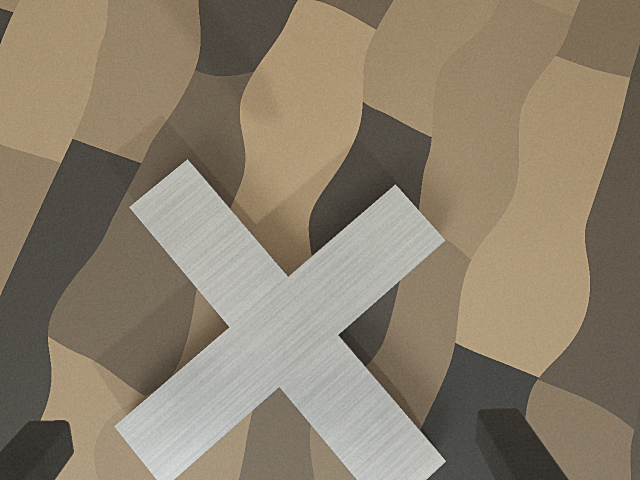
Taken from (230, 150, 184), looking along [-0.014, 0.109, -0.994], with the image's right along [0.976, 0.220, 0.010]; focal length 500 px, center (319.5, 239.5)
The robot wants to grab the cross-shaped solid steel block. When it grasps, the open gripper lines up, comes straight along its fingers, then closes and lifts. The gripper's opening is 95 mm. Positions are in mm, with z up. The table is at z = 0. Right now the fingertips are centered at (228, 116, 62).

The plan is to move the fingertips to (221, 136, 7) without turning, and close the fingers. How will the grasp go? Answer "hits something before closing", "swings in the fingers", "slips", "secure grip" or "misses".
secure grip

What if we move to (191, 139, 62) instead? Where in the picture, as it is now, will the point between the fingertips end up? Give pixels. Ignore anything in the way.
(148, 303)

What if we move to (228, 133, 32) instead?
(295, 348)
